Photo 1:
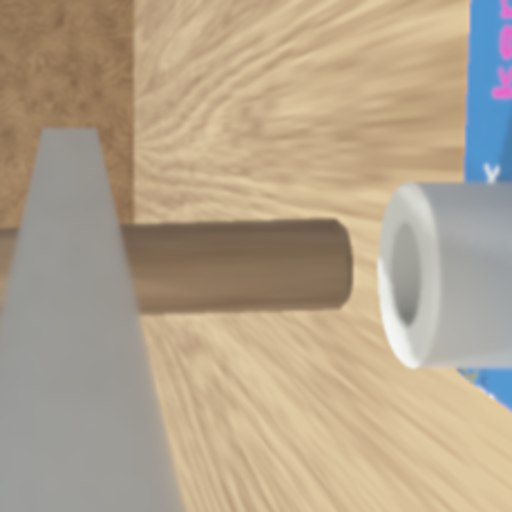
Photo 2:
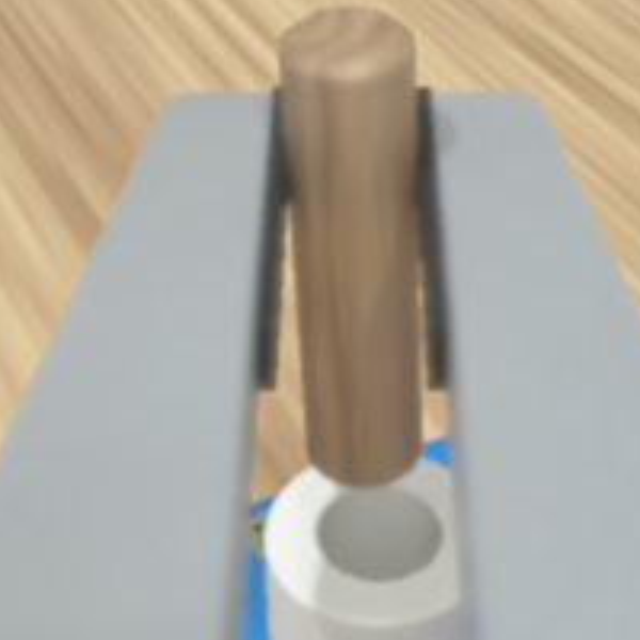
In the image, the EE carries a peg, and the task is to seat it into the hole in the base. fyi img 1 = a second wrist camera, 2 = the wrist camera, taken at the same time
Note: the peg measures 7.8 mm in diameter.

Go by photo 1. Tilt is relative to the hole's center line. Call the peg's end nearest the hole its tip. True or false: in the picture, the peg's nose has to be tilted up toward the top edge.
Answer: False
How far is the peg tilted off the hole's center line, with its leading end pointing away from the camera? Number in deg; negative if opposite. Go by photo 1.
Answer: -1
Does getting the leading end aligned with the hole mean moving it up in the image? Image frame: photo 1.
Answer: No
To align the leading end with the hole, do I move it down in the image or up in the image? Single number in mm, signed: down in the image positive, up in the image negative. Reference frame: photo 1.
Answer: 0.9
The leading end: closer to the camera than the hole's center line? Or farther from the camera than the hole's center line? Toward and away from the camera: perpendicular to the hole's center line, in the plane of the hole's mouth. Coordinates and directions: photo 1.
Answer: Farther
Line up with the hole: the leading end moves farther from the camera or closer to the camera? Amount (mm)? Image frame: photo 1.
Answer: Closer, 3.0 mm
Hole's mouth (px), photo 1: (403, 274)
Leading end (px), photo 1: (344, 263)
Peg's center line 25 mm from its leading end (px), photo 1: (50, 271)
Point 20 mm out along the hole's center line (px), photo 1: (160, 274)
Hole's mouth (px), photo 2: (378, 528)
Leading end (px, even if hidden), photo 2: (364, 452)
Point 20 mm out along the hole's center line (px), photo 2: (381, 297)
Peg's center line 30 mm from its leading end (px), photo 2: (347, 72)
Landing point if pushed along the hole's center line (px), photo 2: (364, 495)
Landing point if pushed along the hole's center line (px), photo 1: (392, 263)
